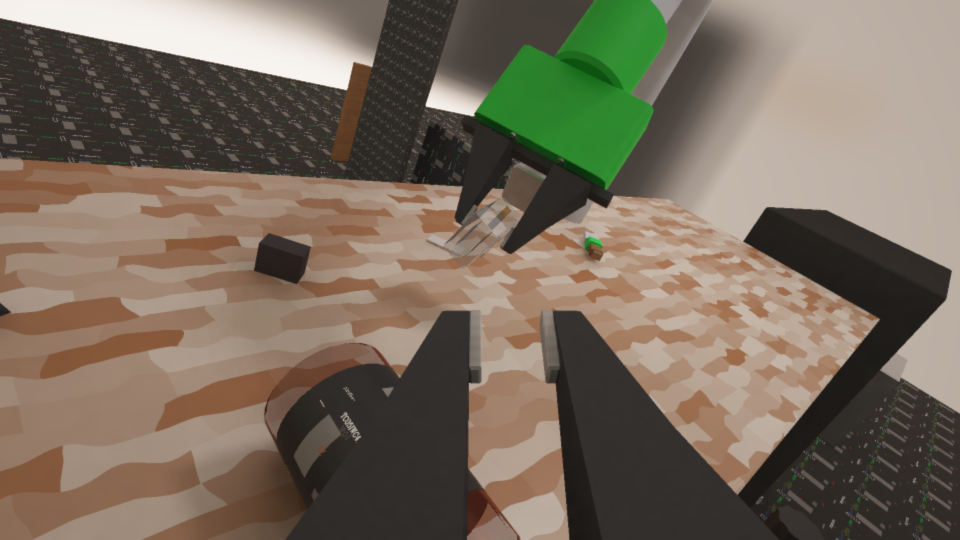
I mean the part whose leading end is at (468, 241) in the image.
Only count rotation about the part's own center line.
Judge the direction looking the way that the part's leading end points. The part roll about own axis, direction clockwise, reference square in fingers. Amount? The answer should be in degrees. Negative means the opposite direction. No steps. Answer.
-20

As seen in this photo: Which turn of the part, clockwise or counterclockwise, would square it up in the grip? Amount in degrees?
20° counterclockwise

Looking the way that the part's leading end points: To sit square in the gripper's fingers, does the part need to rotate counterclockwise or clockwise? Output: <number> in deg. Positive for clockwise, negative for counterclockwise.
20

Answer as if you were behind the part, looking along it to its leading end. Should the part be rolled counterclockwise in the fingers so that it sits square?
no
